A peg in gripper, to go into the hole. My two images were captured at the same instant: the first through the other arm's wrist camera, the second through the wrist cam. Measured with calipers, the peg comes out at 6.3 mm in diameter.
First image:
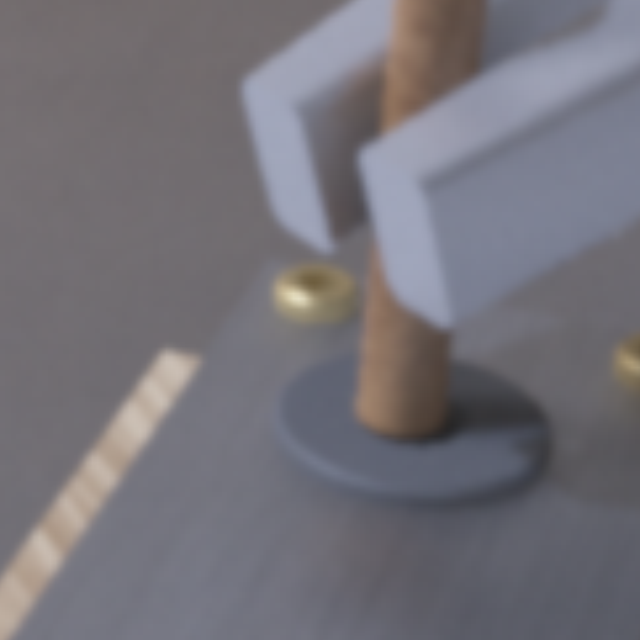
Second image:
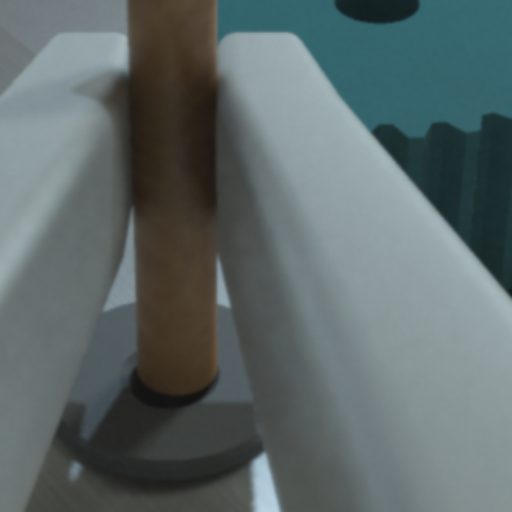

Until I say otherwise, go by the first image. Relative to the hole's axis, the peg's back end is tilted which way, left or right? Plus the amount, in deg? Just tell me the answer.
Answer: 0°
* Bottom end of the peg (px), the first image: (401, 413)
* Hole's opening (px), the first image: (412, 416)
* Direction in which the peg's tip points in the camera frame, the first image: [0.01, 0.89, 0.45]
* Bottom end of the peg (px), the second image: (177, 368)
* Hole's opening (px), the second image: (169, 374)
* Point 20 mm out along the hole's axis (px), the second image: (165, 164)
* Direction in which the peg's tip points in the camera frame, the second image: [0.00, 0.83, 0.55]
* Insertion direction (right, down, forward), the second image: [0.00, 0.83, 0.55]
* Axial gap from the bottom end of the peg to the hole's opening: 0.2 mm
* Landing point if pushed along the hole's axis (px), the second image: (177, 369)
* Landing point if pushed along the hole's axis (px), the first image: (400, 415)
